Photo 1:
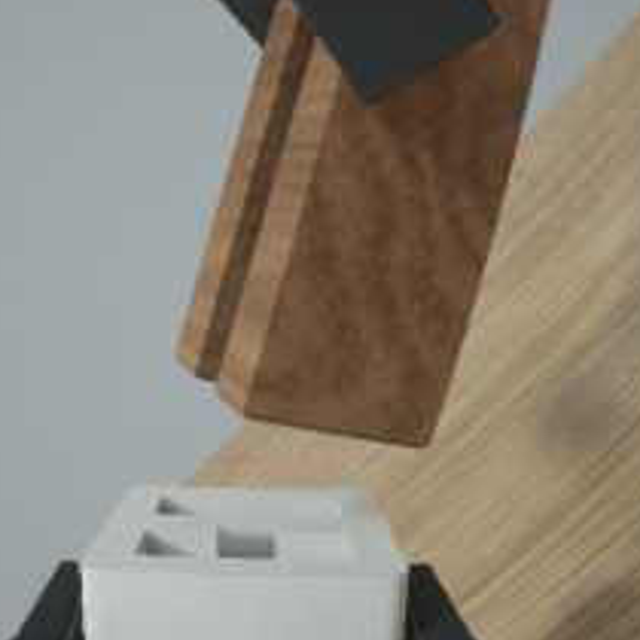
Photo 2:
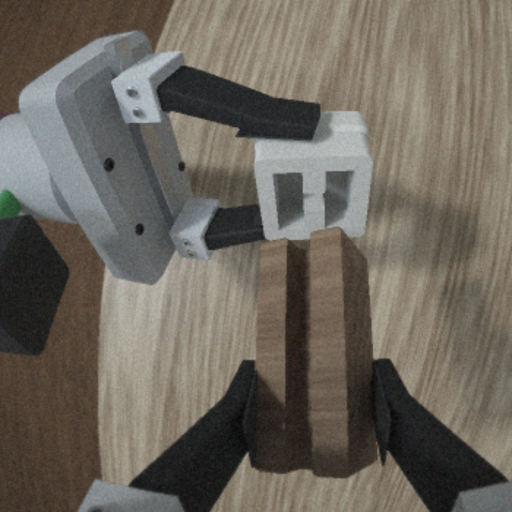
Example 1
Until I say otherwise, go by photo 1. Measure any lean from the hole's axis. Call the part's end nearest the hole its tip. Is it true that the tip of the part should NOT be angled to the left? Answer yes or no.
yes

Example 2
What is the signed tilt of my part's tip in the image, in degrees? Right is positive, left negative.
-16°

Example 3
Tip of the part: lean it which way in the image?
Right

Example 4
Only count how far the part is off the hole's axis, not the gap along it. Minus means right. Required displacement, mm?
5.9 mm

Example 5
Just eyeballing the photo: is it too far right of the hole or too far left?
It's too far right.

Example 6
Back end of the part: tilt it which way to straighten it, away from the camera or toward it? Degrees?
Away from the camera, 2°

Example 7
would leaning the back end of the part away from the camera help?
yes

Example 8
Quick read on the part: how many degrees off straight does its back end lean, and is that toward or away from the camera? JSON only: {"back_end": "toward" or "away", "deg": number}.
{"back_end": "toward", "deg": 2}
